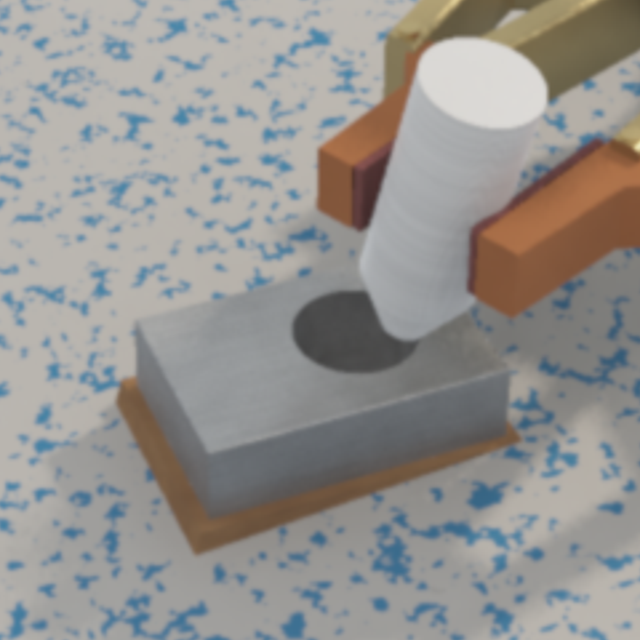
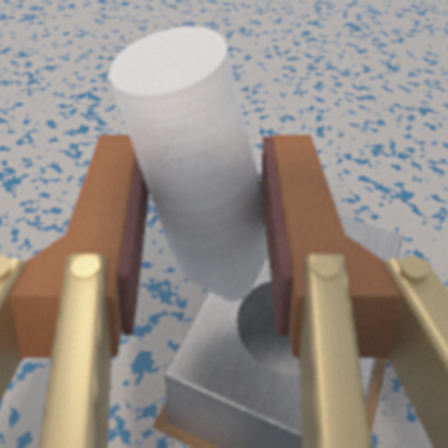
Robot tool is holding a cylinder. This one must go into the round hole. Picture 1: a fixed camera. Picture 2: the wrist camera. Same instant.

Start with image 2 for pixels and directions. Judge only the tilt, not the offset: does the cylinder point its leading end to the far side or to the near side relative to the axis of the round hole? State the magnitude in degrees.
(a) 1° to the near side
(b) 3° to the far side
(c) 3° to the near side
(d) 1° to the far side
b
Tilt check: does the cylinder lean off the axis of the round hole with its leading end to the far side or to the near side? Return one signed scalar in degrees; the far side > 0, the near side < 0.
3
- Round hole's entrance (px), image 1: (355, 331)
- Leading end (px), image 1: (404, 321)
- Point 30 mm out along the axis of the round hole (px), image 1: (359, 217)
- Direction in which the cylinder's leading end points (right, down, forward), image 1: [-0.14, 0.75, 0.65]
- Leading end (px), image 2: (234, 284)
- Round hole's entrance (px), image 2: (290, 323)
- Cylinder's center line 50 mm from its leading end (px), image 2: (186, 123)
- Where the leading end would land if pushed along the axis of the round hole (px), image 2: (233, 317)
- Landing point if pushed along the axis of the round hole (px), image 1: (402, 366)
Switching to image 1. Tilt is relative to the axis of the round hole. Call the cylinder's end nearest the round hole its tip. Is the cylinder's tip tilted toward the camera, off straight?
No.
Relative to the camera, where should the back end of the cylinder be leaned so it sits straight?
Away from the camera
